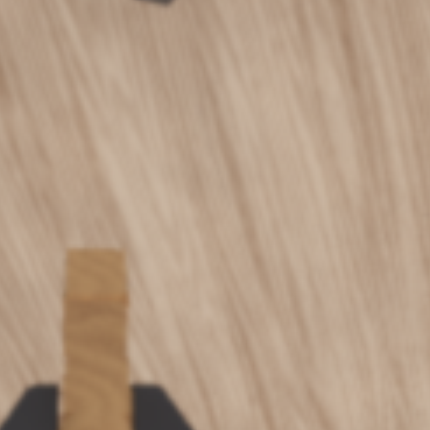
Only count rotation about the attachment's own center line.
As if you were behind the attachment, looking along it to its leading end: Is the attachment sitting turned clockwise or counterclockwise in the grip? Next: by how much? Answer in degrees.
Clockwise, 2°
